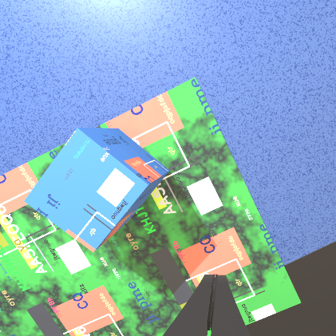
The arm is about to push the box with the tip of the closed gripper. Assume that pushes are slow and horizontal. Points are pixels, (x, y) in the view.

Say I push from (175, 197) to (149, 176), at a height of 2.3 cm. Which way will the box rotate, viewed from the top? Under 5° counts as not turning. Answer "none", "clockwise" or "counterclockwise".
counterclockwise
